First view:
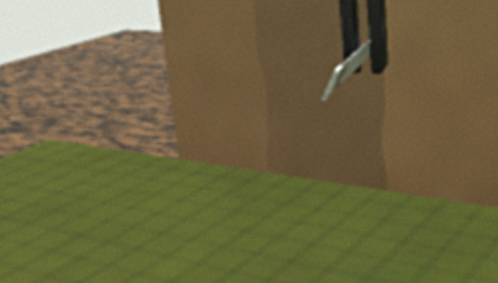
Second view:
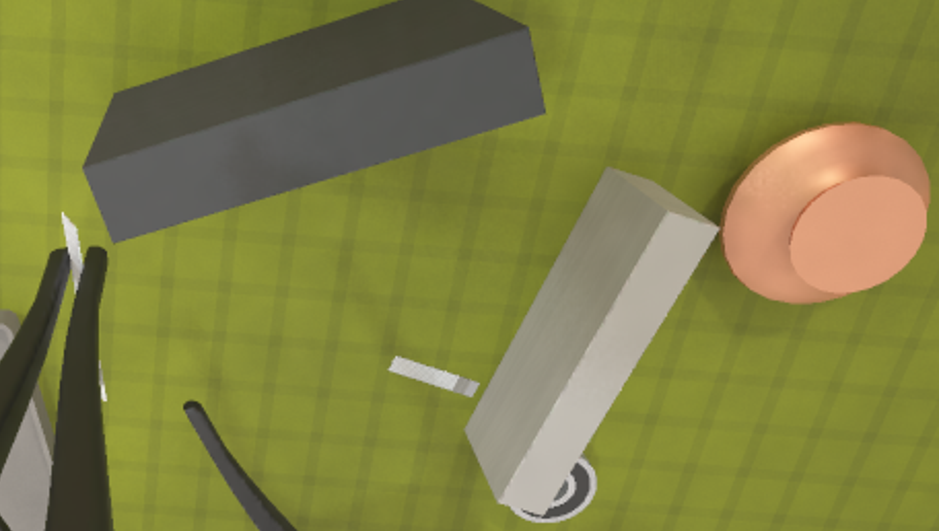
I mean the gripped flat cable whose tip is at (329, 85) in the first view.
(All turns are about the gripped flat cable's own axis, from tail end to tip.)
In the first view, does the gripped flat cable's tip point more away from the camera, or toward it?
toward
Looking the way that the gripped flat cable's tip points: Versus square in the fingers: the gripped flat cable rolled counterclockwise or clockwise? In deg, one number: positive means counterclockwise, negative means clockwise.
28
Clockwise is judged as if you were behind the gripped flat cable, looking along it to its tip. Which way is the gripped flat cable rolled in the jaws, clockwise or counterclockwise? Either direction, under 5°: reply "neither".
counterclockwise
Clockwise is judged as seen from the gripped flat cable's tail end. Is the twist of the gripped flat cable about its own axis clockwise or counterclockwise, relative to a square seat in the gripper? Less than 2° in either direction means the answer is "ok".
counterclockwise
